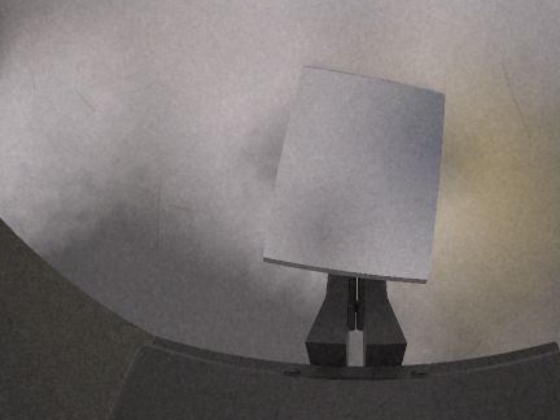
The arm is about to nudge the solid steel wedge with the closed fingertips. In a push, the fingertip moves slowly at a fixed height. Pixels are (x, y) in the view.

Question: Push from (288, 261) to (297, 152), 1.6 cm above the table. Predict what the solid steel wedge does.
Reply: It slides, and turns clockwise by about 55° (seen from above).

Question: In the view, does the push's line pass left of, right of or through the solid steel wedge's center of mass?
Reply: Left of it
